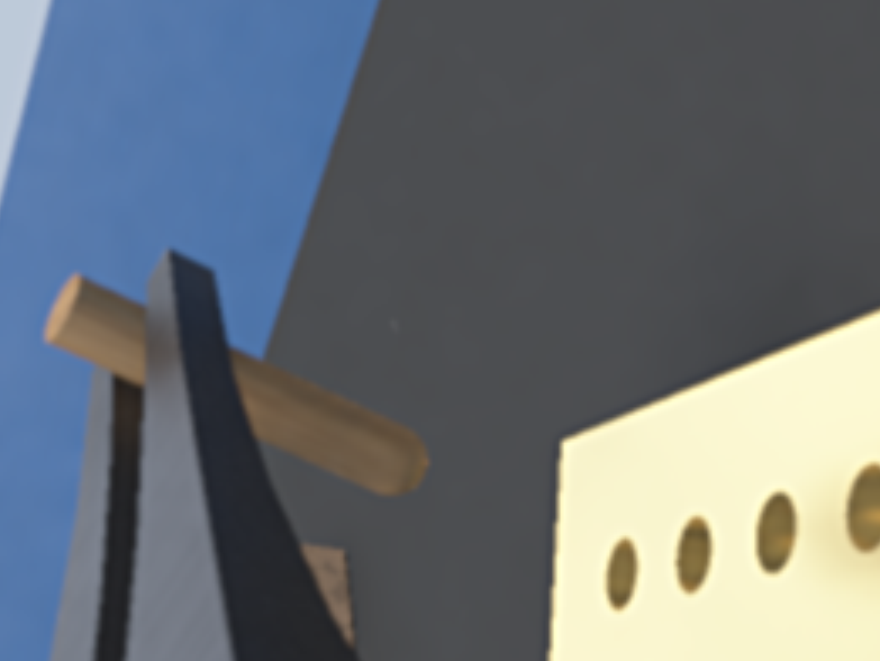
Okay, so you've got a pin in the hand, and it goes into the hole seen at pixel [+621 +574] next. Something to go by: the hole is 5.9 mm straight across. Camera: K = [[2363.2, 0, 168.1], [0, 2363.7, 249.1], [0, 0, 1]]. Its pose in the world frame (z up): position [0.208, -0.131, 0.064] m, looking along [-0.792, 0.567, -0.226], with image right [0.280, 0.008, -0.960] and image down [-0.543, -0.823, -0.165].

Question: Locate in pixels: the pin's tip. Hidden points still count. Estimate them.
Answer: [421, 473]
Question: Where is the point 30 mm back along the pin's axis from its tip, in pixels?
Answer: [76, 314]
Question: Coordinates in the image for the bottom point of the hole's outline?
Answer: [616, 611]
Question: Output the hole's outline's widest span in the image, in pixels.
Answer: 76 px
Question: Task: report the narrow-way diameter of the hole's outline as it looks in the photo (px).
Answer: 32 px
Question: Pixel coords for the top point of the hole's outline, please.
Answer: [626, 536]
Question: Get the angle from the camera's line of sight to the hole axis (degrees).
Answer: 65 degrees
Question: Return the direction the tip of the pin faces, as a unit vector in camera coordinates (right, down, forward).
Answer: [0.88, 0.42, 0.24]
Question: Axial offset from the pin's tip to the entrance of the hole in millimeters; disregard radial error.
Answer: 17.3 mm
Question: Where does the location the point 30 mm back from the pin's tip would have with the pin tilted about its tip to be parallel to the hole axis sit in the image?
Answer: [43, 415]
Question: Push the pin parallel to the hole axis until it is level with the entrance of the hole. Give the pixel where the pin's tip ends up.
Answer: [627, 505]
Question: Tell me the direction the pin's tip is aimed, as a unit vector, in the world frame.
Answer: [-0.17, -0.20, -0.97]
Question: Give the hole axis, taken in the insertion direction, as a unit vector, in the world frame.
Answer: [0.00, 0.00, -1.00]
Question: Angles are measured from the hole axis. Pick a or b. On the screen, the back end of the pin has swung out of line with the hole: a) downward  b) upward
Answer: b
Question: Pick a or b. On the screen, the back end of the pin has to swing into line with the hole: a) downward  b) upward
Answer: a
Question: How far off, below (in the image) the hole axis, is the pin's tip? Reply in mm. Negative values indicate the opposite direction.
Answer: -5.4
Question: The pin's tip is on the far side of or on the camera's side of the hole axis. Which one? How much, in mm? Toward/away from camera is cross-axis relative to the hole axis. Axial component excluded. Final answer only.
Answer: Far side, 0.6 mm
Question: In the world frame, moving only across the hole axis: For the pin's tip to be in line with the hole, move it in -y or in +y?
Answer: -y
